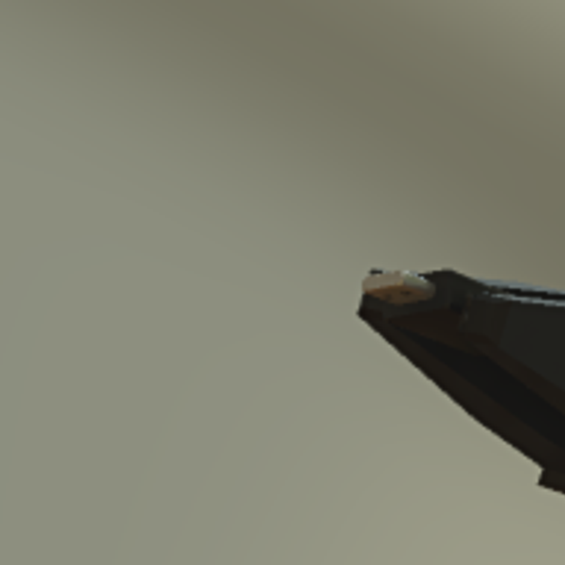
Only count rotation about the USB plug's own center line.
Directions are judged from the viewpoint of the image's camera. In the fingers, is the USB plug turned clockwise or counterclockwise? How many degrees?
18° counterclockwise
